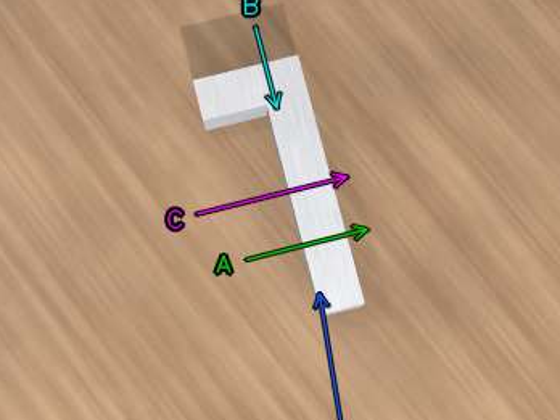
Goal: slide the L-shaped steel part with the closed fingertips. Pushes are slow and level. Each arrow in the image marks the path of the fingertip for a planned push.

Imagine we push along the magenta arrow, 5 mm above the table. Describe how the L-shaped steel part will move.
It slides, and turns counterclockwise by about 35° (seen from above).
